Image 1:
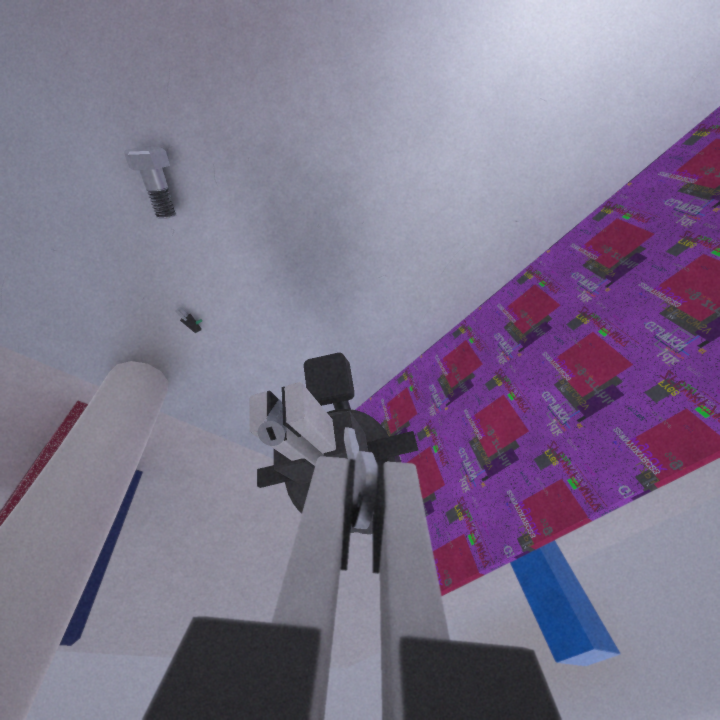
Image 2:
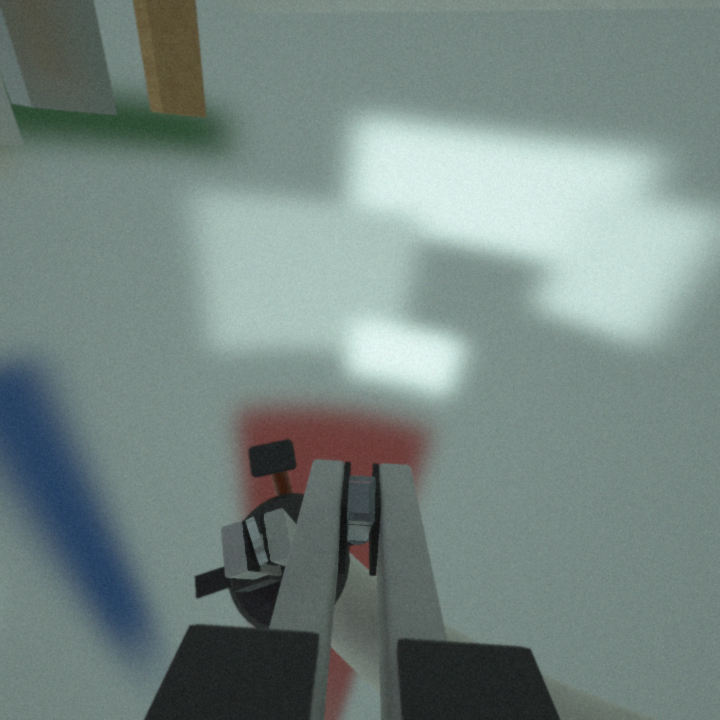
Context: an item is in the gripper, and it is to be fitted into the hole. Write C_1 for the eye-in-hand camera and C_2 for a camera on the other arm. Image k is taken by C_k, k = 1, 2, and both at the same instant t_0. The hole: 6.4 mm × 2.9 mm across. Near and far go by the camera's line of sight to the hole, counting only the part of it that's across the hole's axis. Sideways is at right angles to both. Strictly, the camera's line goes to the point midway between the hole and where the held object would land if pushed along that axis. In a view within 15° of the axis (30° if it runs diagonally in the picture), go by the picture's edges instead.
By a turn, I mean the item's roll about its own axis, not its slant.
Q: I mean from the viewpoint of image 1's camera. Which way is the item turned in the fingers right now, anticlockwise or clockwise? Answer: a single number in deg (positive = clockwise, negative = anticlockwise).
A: 9

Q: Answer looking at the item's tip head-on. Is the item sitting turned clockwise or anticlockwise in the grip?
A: Anticlockwise

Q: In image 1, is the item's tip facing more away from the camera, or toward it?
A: Away
